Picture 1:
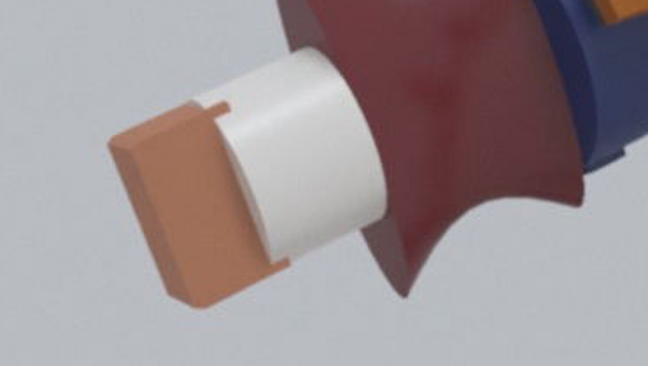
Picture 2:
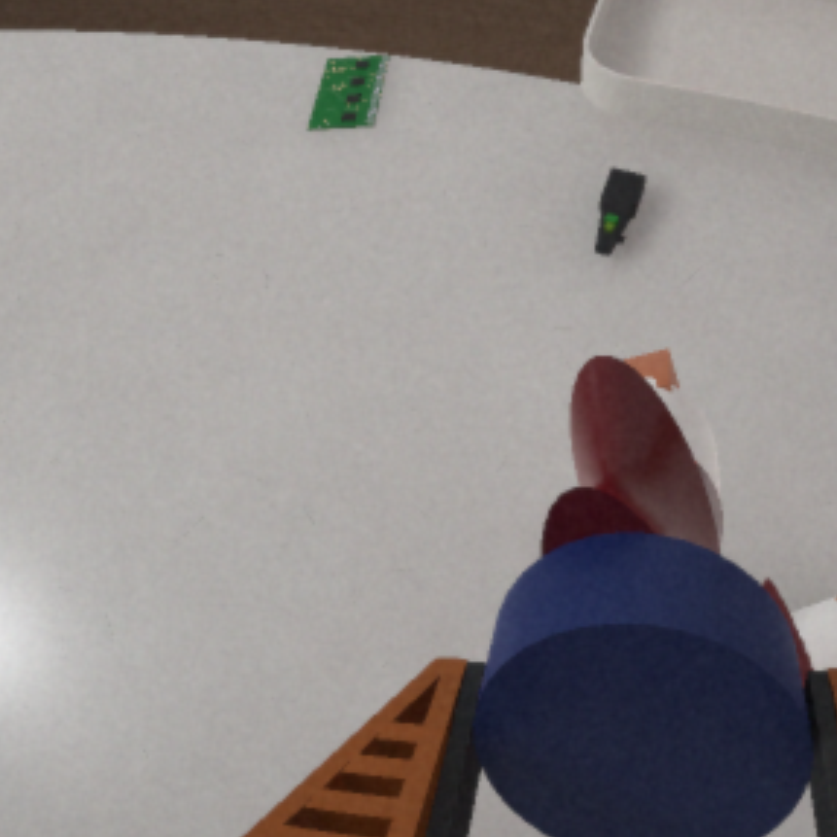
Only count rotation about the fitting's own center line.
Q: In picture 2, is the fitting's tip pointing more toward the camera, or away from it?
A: Away
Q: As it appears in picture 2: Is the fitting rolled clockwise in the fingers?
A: No
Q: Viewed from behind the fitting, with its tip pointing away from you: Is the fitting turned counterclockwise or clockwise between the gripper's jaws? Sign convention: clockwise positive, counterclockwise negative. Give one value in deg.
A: -16.4
